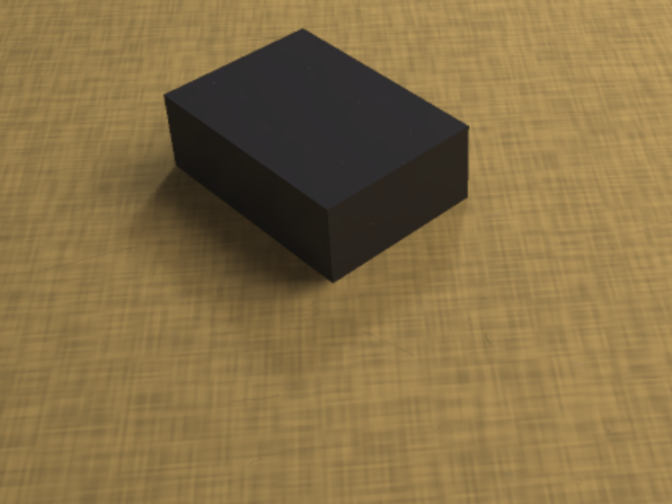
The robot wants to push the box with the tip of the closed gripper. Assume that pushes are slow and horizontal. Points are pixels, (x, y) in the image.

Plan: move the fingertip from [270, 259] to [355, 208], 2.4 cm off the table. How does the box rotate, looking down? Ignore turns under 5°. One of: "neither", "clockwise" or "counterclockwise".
counterclockwise
